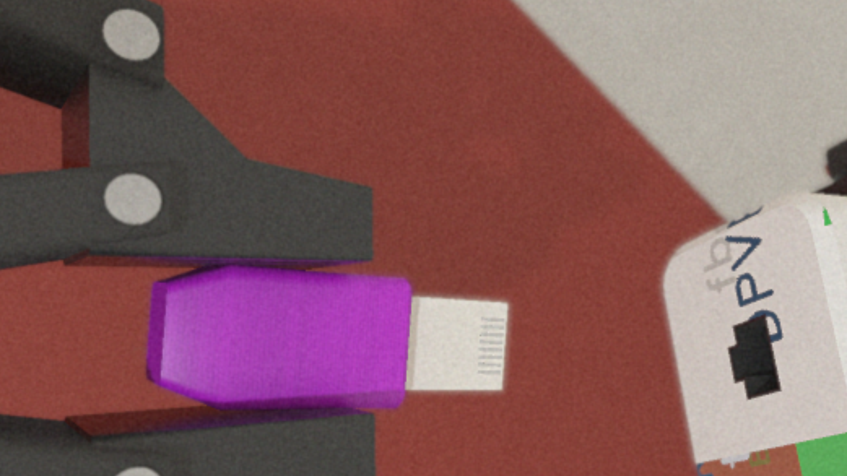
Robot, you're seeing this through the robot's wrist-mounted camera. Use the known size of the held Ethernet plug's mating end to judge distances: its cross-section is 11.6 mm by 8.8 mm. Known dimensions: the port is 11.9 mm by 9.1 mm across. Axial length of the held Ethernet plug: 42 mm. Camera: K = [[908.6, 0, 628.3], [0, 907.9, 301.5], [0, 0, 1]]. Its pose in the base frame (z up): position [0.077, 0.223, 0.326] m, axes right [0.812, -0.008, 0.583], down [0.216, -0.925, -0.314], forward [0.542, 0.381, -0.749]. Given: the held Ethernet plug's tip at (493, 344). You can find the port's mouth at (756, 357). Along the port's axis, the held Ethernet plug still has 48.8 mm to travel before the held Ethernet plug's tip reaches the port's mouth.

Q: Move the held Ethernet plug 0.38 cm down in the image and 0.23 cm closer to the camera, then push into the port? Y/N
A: No. Swing the held Ethernet plug's tail end 4 deg down in the image, pivoting on its tip. Roll it 18 deg counterclockwise, as seen from its tail end. Then make that move, and push it straight in.
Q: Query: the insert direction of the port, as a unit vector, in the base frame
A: [0.97, 0.23, -0.01]
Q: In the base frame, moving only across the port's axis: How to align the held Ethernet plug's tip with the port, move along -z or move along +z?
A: +z
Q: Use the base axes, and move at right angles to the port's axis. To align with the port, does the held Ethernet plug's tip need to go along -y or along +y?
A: -y
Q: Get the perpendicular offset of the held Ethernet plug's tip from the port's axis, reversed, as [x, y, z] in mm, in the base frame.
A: [1.0, -4.1, 1.3]
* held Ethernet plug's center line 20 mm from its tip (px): (350, 339)
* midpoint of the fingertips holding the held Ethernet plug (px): (336, 335)
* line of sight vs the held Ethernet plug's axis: 61 deg
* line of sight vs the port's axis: 44 deg
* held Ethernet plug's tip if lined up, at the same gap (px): (503, 372)
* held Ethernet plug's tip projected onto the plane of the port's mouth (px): (745, 335)
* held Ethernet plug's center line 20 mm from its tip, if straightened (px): (351, 349)
